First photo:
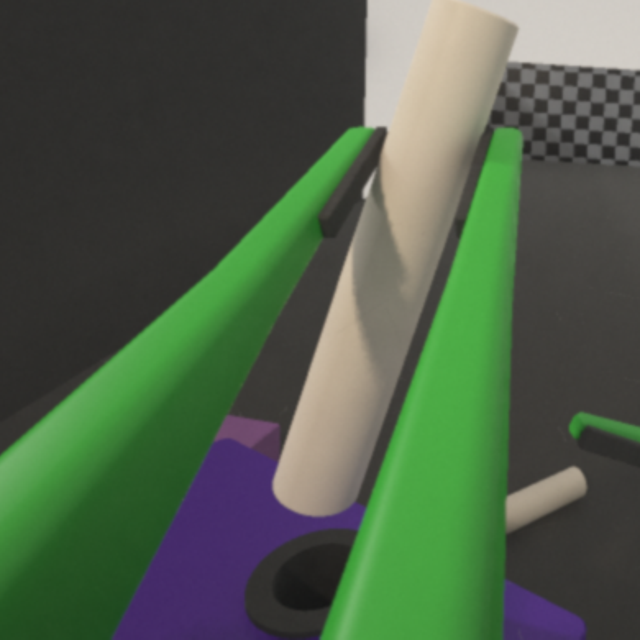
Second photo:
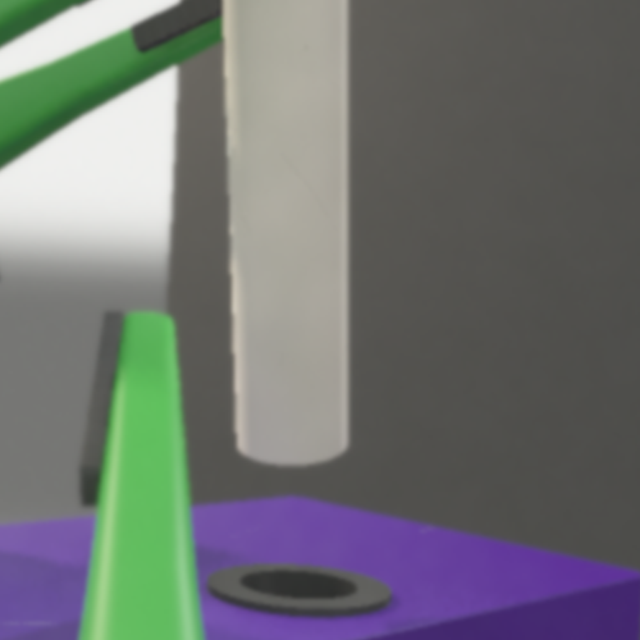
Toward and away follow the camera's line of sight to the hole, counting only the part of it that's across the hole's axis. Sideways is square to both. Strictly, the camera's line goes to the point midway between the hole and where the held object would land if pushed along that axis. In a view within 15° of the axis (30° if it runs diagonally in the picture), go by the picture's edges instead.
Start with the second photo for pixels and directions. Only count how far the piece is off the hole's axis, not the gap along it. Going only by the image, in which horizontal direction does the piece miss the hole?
Leftward

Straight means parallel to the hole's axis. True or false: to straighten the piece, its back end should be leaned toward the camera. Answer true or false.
false

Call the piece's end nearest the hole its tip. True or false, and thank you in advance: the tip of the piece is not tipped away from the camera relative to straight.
False

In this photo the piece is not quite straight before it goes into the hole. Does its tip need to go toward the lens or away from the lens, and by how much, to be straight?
Toward the lens, 16.0°

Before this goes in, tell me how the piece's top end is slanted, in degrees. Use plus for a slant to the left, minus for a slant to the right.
+3.3°

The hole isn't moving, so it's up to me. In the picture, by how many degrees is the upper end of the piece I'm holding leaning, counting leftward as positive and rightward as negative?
3.3°

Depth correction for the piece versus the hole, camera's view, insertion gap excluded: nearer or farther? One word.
nearer

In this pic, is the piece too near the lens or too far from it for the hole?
Too far
